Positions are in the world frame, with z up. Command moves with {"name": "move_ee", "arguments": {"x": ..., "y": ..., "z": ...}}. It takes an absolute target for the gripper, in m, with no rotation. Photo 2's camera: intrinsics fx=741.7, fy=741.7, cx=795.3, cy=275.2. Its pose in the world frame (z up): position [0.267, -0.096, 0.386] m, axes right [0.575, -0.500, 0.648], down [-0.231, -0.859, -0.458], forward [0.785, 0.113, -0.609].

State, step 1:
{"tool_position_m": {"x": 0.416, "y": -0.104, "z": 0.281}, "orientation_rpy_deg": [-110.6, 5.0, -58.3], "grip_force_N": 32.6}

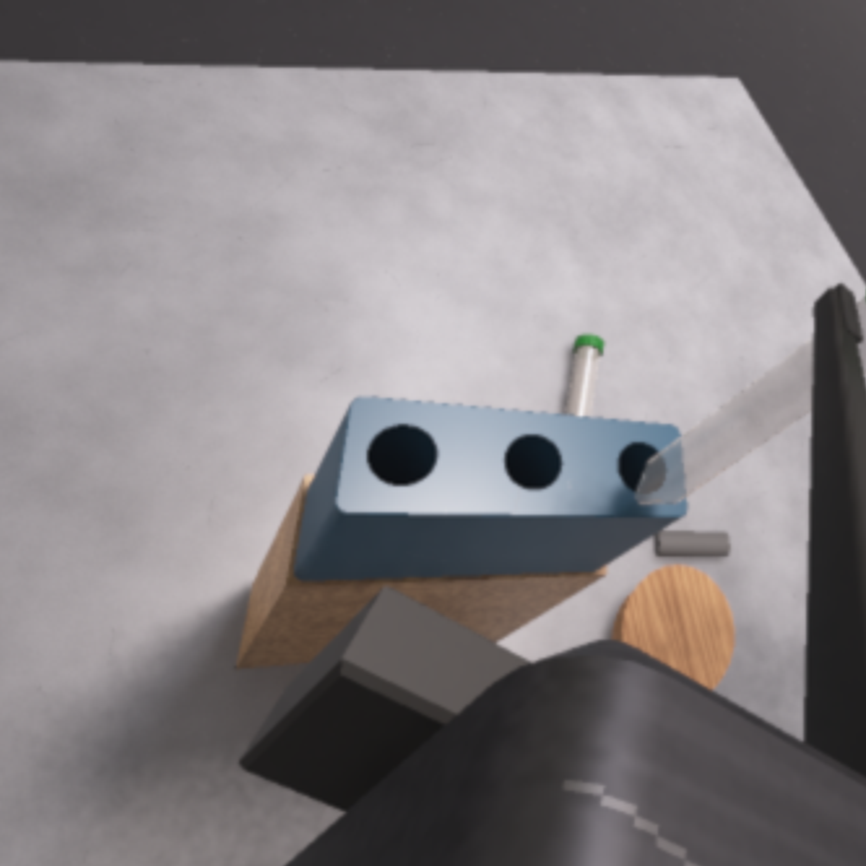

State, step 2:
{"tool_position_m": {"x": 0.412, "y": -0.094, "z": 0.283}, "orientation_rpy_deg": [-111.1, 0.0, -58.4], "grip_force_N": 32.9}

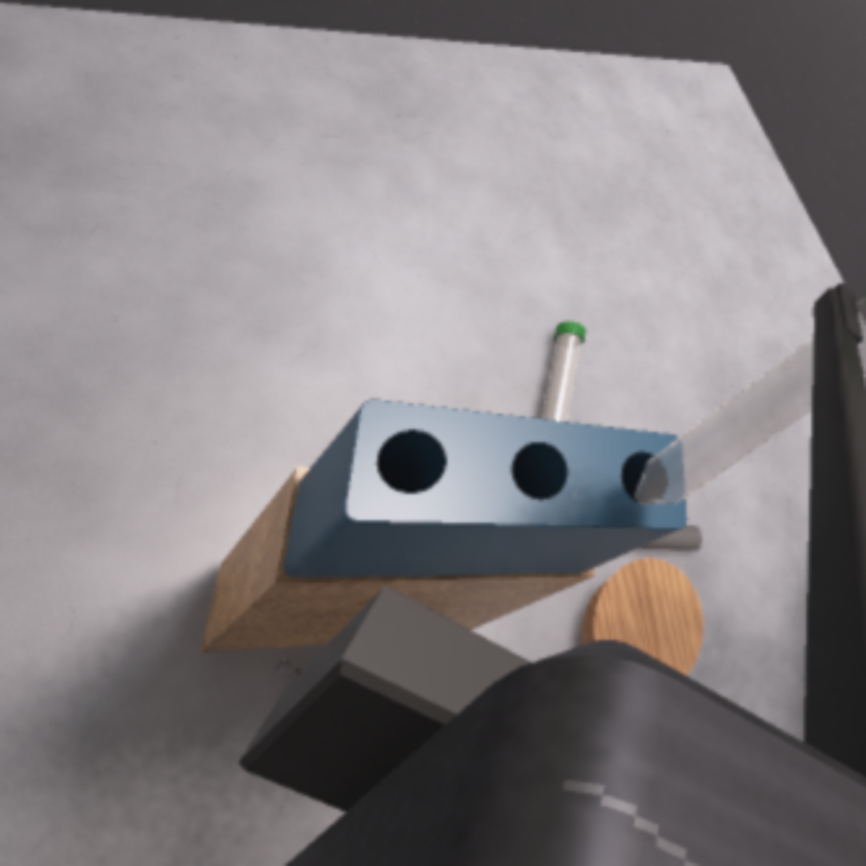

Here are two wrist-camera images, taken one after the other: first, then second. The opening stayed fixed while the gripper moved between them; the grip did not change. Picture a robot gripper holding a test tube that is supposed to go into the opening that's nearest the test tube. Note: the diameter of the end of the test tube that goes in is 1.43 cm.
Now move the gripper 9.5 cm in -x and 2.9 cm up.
{"name": "move_ee", "arguments": {"x": 0.317, "y": -0.094, "z": 0.312}}
